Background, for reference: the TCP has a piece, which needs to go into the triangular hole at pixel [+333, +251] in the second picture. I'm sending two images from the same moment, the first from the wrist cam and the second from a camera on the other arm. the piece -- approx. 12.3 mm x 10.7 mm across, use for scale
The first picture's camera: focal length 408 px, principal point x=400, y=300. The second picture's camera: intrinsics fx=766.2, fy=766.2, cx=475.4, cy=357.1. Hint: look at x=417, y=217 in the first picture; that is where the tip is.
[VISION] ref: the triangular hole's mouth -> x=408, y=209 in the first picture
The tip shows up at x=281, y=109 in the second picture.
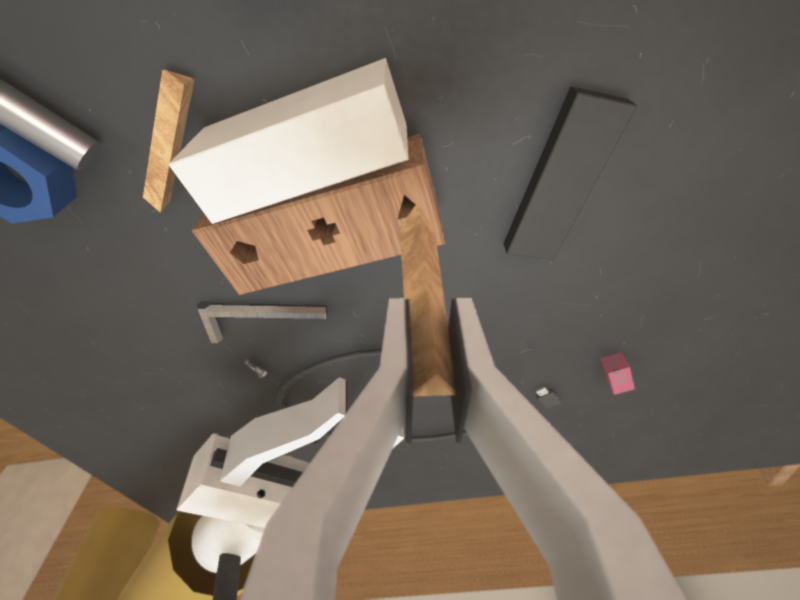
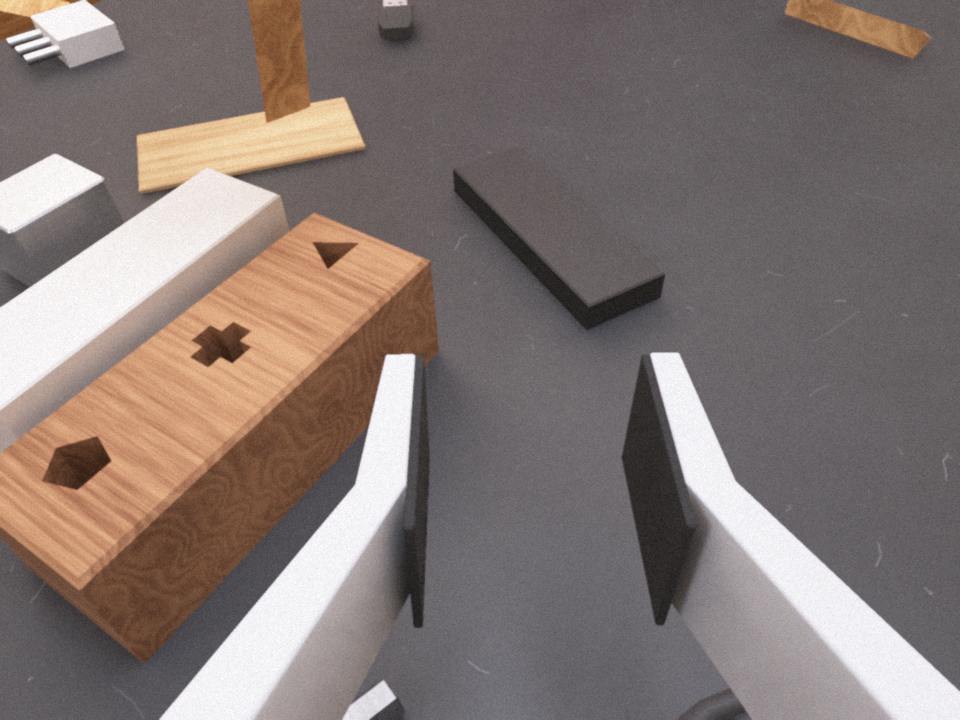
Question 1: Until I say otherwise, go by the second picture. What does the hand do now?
Tilt the piece's tail end 5° to the left and 7° away from the viewer, pivoting on its tip. Turn it 17° anticlockwise, as seen from its tail end. Shift the piece 5.0 mm to the right and 15.1 mm toward the viewer. Then guide it straight in.
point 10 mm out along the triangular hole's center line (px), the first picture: x=409, y=220
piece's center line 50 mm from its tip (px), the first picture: x=429, y=333
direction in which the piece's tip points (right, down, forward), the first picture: [-0.04, -0.77, 0.64]
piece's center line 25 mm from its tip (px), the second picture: x=268, y=11
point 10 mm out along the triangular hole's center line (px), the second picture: x=326, y=220
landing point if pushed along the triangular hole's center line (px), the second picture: x=307, y=221
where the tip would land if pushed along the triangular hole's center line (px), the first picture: x=413, y=175
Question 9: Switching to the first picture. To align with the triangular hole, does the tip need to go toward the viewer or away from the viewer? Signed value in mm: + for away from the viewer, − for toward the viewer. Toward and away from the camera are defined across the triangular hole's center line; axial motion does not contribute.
15.6
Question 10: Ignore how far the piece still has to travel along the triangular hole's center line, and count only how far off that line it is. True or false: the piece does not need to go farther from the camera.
False
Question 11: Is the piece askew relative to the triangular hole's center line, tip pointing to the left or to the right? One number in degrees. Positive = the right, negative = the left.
-1
